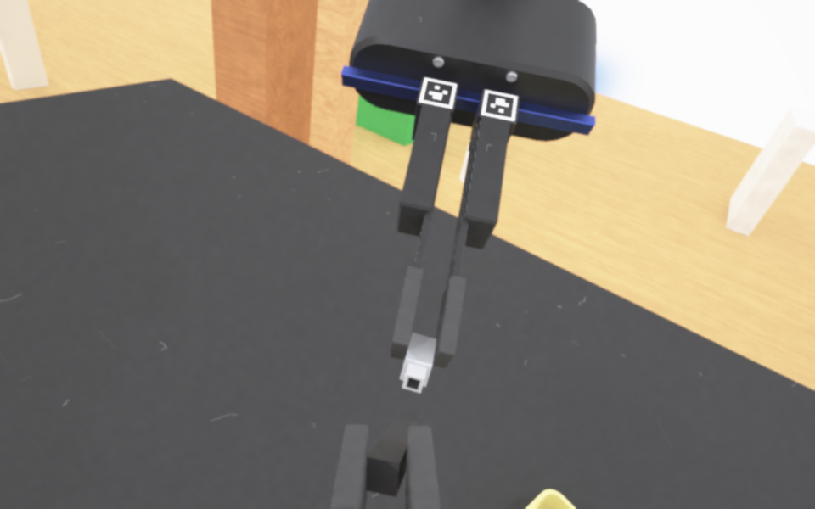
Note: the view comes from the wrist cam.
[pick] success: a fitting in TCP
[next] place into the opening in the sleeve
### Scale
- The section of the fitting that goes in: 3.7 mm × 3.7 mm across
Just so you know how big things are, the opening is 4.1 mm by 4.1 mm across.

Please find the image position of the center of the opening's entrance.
(413, 383)
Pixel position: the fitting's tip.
(408, 426)
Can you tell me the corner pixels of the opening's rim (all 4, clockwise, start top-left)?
(408, 377), (420, 380), (417, 389), (406, 386)
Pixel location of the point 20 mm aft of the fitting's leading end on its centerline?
(394, 452)
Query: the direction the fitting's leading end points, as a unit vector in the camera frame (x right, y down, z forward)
[0.20, -0.02, 0.98]
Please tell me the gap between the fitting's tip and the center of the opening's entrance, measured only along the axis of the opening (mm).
15.2
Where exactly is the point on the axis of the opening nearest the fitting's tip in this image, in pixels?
(406, 413)
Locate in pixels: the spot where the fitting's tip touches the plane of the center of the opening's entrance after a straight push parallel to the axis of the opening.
(414, 395)
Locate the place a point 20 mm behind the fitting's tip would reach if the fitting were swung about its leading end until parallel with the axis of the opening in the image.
(397, 476)
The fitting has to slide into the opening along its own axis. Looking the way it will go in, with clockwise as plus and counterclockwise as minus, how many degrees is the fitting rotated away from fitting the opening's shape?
-11°
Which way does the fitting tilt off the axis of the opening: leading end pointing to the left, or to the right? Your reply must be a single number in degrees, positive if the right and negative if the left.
7
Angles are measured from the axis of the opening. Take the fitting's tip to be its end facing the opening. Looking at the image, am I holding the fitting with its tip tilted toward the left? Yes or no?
No
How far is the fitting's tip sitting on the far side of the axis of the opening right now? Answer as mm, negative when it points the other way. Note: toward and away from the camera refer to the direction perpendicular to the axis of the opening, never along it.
4.7
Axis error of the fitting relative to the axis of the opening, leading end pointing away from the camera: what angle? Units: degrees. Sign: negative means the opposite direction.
20
